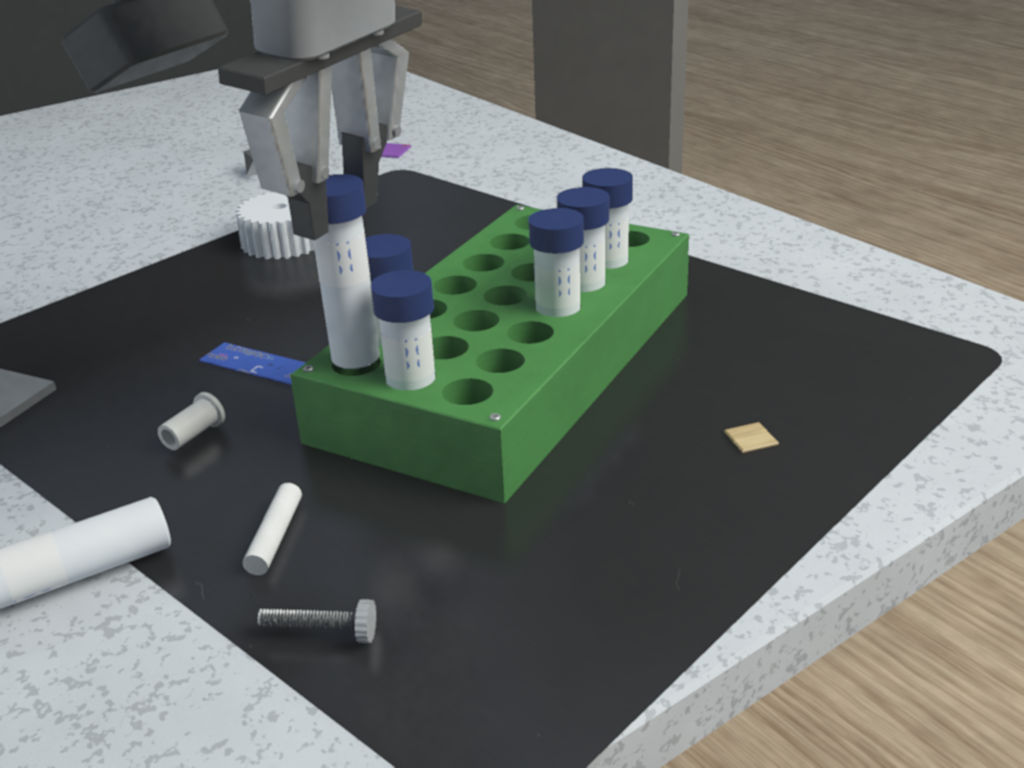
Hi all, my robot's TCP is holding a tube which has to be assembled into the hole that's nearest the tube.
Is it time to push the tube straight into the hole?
Yes. It's lined up and straight, so push it straight in.
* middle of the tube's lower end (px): (356,358)
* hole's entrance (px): (356,363)
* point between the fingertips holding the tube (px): (336,217)
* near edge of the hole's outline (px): (357,375)
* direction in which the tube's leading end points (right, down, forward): [0.05, 0.86, 0.51]
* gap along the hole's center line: 2.5 mm
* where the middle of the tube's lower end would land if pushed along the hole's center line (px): (356,363)
